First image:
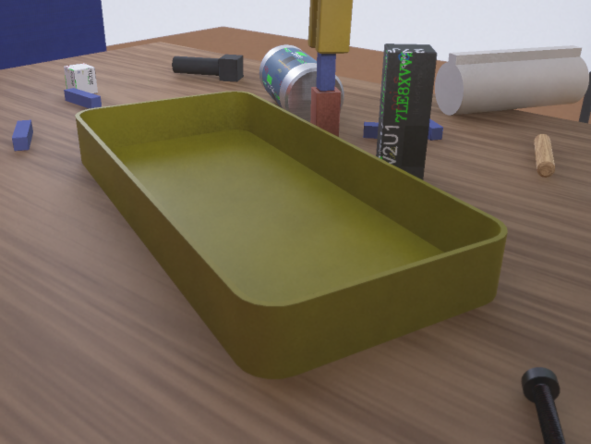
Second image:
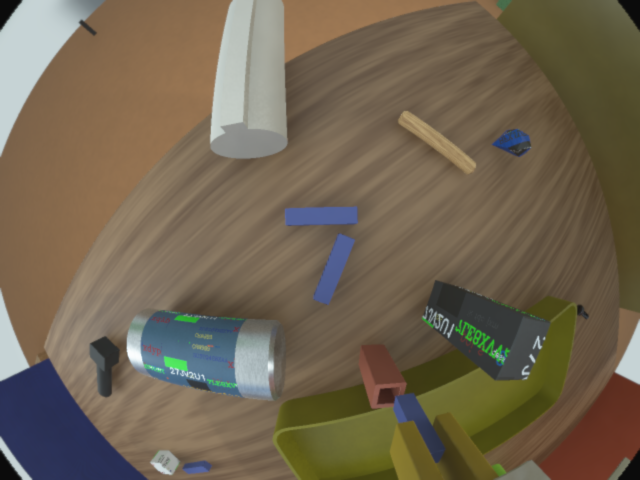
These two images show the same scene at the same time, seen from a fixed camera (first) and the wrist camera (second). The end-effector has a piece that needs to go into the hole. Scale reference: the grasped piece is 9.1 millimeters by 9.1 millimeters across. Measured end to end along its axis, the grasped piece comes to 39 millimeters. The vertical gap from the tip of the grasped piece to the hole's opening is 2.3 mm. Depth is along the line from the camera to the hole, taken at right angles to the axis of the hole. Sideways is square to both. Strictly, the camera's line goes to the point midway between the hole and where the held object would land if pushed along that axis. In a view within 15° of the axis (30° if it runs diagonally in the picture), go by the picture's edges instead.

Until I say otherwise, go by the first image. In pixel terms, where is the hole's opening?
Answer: (326, 89)
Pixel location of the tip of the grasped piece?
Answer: (325, 89)
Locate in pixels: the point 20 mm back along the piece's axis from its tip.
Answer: (326, 56)
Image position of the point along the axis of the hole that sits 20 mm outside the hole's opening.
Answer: (327, 57)
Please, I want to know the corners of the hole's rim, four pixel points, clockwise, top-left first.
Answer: (316, 87), (331, 87), (336, 91), (320, 92)
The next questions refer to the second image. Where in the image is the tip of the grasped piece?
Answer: (403, 400)
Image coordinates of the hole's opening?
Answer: (388, 396)
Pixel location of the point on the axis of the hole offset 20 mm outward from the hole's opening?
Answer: (400, 422)
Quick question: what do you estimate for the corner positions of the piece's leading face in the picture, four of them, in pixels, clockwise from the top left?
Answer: (395, 395), (413, 392), (410, 406), (392, 408)
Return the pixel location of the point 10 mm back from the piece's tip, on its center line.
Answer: (409, 413)
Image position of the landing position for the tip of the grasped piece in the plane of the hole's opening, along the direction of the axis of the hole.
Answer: (401, 398)
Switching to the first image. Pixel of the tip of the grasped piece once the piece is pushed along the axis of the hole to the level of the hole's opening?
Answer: (325, 92)
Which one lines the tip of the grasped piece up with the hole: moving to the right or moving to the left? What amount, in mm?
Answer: 0 mm
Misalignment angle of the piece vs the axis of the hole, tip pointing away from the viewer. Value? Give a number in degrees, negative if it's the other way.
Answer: 0.4
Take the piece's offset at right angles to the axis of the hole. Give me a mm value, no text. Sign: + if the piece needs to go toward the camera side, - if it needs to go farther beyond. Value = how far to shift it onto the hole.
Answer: -8
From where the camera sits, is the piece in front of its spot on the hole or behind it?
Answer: in front
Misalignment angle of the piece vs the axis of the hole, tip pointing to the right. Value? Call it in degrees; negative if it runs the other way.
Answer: 0.4
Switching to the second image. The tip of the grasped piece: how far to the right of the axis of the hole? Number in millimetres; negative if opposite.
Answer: 5
